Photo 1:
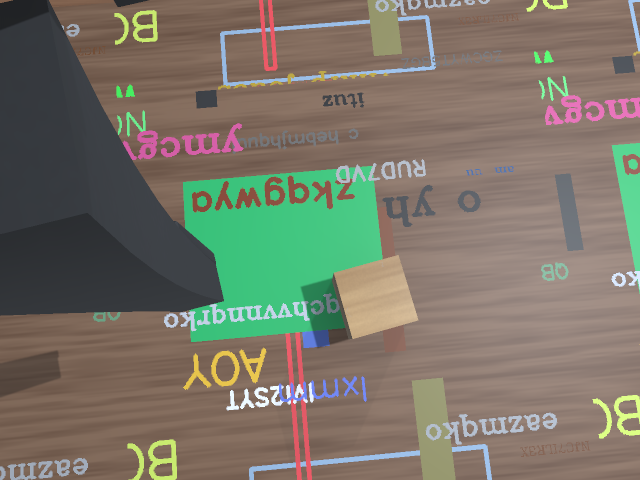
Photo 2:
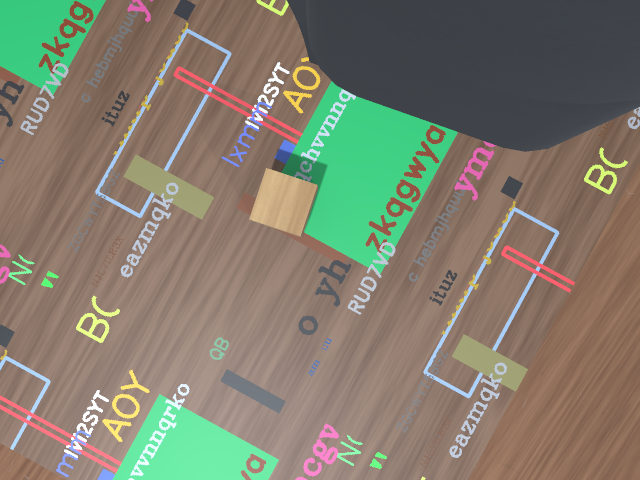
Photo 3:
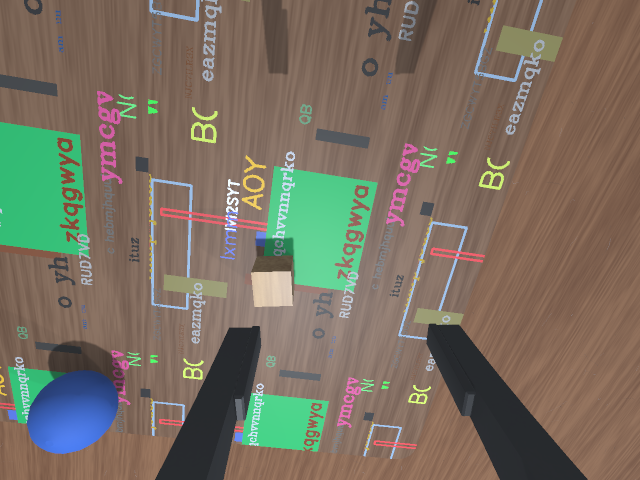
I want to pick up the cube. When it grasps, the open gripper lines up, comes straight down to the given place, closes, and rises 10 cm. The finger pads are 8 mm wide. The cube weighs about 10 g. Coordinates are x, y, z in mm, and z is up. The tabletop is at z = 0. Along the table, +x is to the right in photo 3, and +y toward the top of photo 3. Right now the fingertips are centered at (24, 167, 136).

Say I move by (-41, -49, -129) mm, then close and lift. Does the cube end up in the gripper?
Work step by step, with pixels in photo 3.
Open fingertips: (232, 283) and (306, 283)
Their height above the table: 7 mm
Way in: clear.
The fingers overlap it by 18 mm from their tips.
Width at the pads: 25 mm
Once gripped, the pads press on it head-on.
Weight: about 10 g
Center of mass: (274, 280), 5 mm horizontally from the middle of where it's gripped
The pads can hold that.
Answer: Yes.
